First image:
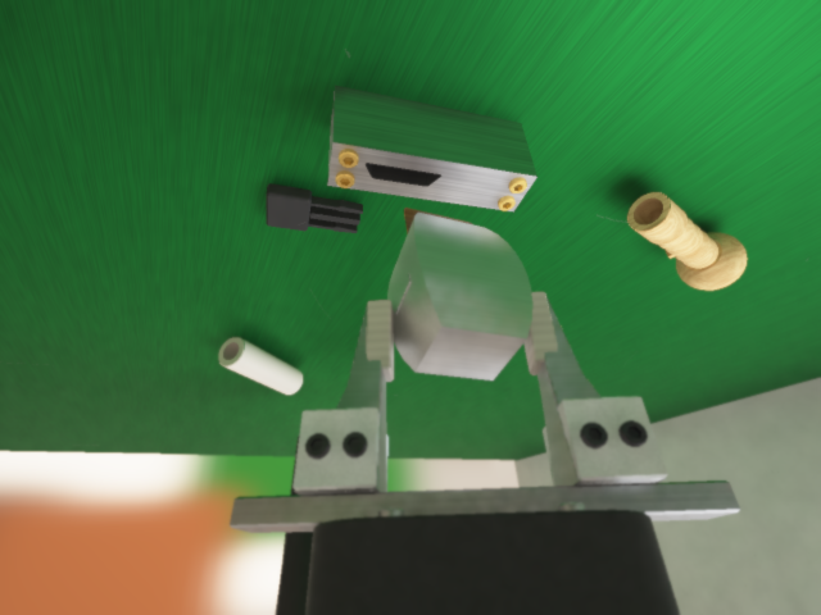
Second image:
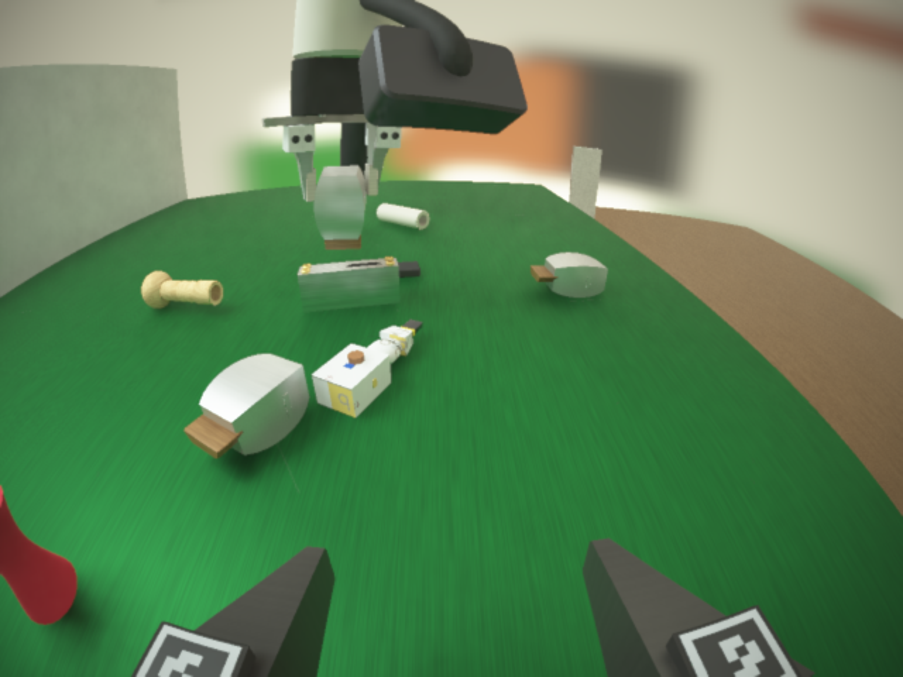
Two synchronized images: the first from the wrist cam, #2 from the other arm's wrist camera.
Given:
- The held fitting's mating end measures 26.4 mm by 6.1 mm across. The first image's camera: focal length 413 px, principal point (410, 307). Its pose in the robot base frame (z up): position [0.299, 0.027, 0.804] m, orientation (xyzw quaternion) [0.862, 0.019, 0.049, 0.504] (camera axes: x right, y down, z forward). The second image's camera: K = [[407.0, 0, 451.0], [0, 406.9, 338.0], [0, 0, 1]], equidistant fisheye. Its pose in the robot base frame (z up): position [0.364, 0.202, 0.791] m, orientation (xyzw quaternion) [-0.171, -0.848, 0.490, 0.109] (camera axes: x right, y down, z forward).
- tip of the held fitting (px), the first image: (436, 221)
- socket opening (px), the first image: (402, 175)
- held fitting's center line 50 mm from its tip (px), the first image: (462, 328)
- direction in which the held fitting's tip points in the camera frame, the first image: [-0.10, -0.73, 0.68]
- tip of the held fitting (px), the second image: (343, 247)
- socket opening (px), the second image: (363, 264)
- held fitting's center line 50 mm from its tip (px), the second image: (340, 183)
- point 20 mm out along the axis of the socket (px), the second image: (361, 237)
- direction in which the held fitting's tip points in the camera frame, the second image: [-0.09, 0.73, 0.68]
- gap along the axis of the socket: 12.0 mm
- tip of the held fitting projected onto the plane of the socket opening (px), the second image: (344, 262)
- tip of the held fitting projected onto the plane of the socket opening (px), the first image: (433, 196)
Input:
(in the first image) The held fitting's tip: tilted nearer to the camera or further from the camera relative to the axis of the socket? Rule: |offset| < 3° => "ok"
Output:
further
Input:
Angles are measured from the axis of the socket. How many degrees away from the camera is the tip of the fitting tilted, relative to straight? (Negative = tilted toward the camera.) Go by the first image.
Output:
13.6°
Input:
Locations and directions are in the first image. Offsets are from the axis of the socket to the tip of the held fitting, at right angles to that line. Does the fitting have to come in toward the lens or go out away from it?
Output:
in
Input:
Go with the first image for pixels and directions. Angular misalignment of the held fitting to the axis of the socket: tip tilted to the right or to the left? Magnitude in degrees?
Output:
left, 3.6°
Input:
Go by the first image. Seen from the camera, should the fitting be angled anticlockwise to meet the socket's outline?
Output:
Yes
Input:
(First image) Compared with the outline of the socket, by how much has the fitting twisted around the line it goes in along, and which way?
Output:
Clockwise, 5.2°.
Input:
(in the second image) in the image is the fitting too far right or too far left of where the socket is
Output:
too far left
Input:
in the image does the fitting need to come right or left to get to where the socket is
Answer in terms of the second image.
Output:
right
